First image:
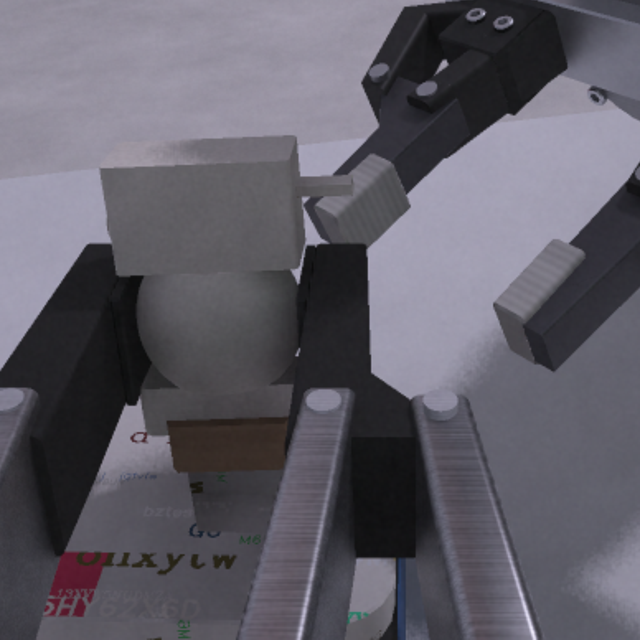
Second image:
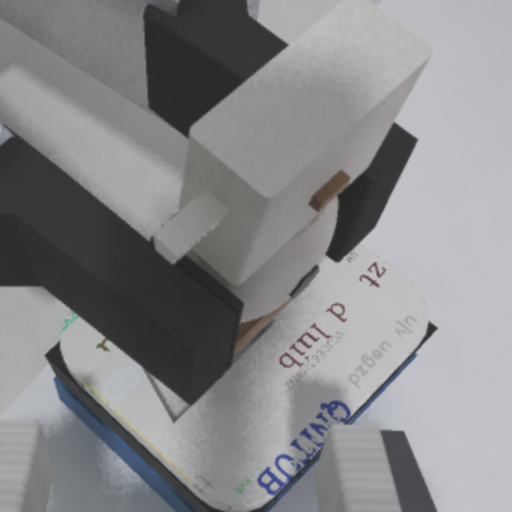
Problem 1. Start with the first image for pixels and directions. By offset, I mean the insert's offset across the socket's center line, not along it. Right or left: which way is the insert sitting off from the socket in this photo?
left
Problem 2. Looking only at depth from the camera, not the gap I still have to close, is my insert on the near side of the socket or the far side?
It's on the far side.
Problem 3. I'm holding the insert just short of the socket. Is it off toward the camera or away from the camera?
It's off away from the camera.
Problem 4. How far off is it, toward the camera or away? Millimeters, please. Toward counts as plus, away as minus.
-4 mm
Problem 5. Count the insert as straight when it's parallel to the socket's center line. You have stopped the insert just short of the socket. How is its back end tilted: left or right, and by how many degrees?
Left, 4°
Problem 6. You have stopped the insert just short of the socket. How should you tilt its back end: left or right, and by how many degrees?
Right, 4°
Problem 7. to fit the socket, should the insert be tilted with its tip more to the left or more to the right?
left
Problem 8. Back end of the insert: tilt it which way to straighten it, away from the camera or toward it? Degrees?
Toward the camera, 5°
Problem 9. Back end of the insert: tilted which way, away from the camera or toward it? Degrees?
Away from the camera, 5°
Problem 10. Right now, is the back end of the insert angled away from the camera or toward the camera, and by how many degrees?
Away from the camera, 5 degrees
